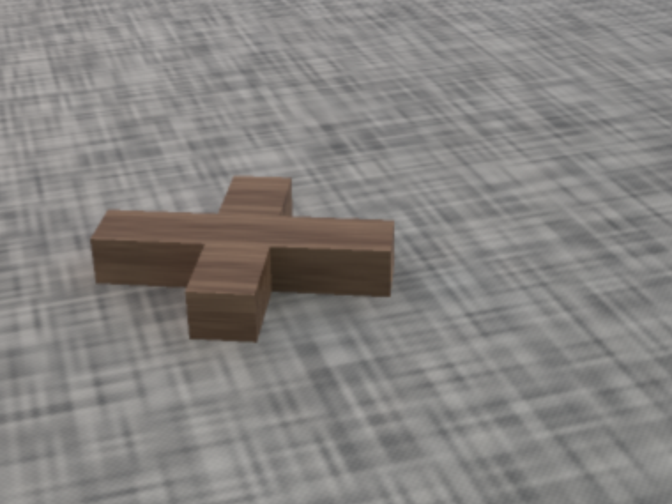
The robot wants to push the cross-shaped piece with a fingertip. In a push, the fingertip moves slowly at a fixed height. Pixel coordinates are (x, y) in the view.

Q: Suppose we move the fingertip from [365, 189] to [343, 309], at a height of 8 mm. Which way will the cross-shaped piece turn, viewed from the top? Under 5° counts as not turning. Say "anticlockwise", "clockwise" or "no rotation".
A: clockwise
